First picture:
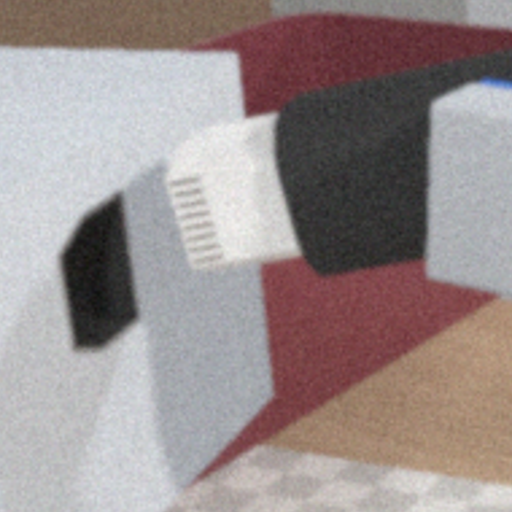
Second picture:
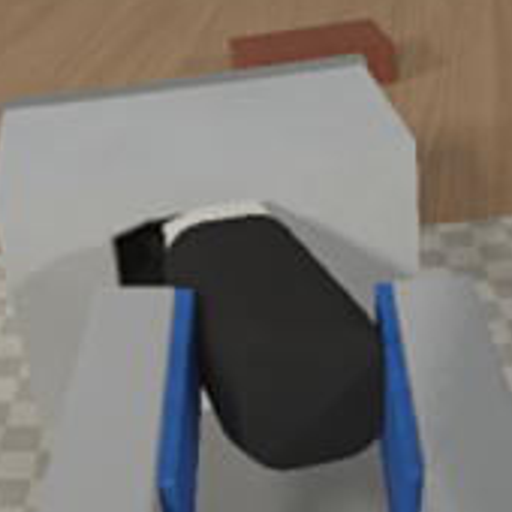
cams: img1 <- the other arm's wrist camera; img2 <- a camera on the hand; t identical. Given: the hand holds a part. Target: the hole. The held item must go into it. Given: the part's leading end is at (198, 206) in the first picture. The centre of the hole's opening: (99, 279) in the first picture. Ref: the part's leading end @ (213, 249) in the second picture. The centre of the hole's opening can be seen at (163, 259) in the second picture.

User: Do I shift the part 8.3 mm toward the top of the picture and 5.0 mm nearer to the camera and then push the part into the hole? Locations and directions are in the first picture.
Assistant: Not yet. That move goes the wrong way. Tilt the part's rear end 13° toward the bottom of the picture, pivoting on its leading end. Twist it 2° anticlockwise, as seen from its rear end. Shift the part 8.3 mm toward the bottom of the picture and 5.0 mm nearer to the camera. Then guide it straight in.
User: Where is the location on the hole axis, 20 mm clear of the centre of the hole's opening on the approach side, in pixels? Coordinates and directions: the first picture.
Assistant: (272, 290)
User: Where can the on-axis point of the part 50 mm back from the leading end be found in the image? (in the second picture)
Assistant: (308, 392)
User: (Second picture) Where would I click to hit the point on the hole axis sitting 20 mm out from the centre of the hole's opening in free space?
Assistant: (173, 331)
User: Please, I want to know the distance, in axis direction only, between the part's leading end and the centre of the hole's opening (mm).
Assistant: 9.0 mm
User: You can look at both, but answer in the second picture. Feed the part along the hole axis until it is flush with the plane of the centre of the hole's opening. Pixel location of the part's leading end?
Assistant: (206, 220)
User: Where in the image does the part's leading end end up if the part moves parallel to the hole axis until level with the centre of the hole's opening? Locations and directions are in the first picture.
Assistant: (123, 203)
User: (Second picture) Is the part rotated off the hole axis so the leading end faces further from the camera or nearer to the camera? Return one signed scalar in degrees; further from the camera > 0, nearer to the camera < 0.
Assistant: 11
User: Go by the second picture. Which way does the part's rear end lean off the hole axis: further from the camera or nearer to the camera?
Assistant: Nearer
